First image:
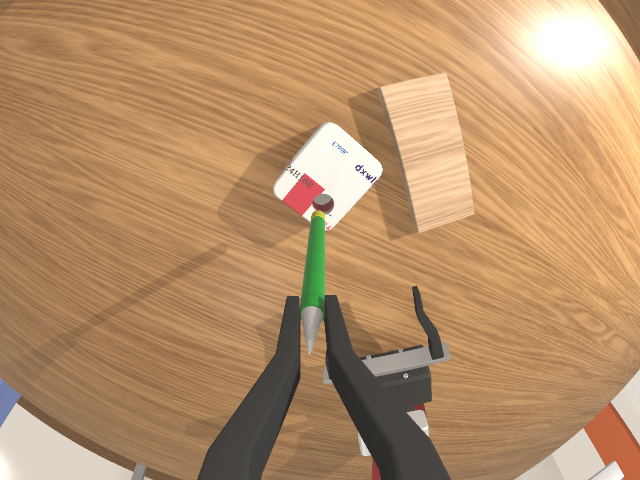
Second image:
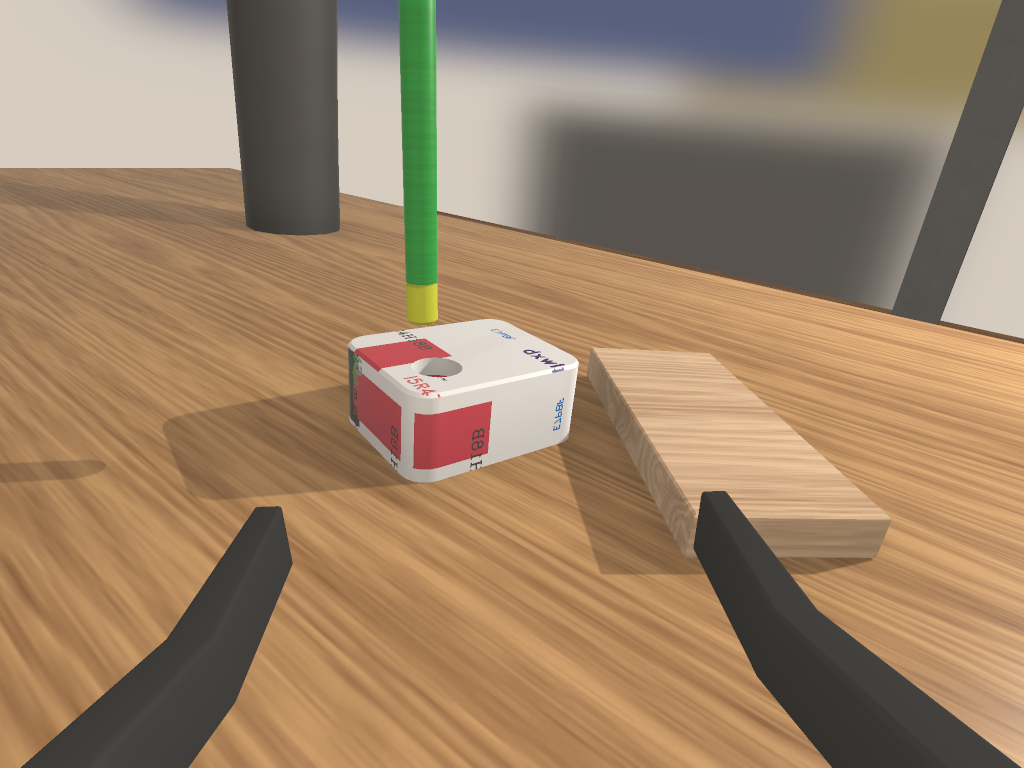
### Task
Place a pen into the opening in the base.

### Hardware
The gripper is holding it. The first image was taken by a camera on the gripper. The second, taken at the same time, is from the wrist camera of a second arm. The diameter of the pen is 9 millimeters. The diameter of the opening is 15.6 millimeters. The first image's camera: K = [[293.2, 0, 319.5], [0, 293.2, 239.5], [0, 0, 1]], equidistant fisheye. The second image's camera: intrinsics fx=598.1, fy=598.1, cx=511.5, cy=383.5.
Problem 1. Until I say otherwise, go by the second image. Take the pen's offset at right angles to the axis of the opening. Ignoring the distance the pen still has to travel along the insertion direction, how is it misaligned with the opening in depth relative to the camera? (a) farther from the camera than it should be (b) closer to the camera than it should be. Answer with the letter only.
b
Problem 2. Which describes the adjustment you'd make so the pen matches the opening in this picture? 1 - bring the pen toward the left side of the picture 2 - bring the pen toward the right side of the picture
2
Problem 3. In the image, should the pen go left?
No
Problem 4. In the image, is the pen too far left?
Yes
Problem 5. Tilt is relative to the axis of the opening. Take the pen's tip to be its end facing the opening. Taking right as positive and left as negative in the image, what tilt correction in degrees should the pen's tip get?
-2°
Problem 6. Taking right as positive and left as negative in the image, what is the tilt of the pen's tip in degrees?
2°
